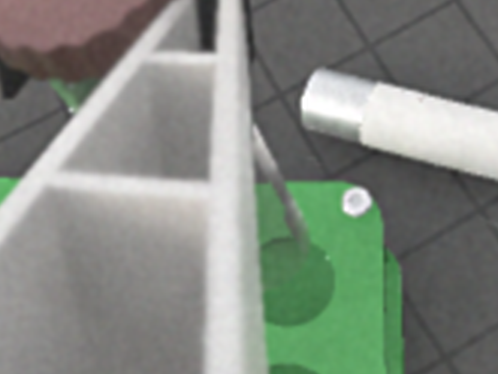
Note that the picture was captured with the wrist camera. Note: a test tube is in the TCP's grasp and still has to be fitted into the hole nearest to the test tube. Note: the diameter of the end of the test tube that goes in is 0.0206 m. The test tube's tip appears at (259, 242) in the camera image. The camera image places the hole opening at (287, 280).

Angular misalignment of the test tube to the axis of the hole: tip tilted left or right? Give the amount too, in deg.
0°
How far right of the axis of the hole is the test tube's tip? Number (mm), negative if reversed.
0.0
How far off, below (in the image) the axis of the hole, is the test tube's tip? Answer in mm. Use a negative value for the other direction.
-0.4
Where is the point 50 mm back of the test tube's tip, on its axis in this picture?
(195, 152)
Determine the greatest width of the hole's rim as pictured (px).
95 px
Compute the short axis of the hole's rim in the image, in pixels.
90 px
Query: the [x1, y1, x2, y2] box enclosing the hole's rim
[241, 236, 335, 326]
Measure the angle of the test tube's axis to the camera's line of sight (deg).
20°
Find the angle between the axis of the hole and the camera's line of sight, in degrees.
17°
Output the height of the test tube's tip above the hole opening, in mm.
30.7 mm
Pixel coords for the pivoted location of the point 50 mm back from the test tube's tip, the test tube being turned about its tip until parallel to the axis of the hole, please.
(194, 153)
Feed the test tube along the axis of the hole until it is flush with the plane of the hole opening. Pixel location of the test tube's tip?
(288, 279)
